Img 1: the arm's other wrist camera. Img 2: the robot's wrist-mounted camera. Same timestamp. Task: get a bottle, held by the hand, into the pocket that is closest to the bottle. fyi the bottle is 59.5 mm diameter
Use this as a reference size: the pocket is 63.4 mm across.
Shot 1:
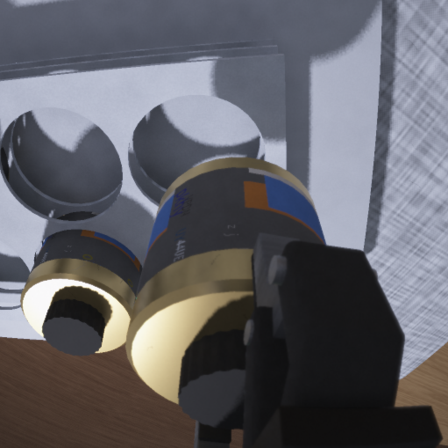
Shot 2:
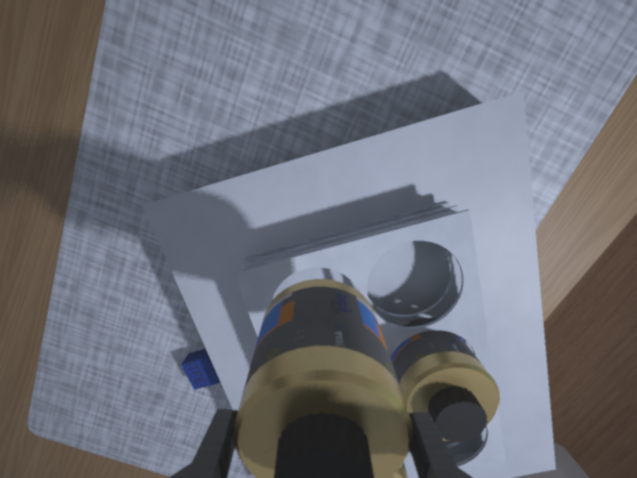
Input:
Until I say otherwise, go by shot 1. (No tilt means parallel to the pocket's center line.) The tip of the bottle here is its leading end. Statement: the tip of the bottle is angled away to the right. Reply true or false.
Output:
true
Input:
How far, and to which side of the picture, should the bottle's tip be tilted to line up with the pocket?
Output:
4° to the left
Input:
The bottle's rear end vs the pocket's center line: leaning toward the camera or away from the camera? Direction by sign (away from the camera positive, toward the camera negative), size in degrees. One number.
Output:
-1
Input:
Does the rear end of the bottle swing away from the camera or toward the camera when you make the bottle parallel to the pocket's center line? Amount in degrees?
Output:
away, 1°
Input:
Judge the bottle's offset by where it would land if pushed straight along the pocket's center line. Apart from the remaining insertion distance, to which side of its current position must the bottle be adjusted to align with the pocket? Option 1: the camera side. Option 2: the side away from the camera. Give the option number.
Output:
1
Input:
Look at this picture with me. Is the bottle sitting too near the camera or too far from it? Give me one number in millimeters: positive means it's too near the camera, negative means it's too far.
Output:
-4.6 mm
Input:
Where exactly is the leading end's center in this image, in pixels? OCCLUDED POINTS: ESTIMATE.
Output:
(236, 225)
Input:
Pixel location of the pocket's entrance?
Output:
(196, 160)
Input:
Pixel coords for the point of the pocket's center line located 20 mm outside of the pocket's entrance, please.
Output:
(196, 182)
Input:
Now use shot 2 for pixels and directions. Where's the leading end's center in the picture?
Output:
(319, 328)
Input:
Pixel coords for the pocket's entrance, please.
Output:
(317, 311)
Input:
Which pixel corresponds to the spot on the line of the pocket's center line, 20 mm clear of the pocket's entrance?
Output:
(317, 327)
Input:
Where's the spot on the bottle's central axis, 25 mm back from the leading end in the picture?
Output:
(320, 362)
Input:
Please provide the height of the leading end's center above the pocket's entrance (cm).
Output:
4.53 cm
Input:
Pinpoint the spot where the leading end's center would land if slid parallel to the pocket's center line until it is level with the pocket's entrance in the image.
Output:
(318, 290)
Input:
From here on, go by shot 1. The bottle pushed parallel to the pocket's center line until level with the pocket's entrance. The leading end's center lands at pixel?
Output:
(228, 167)
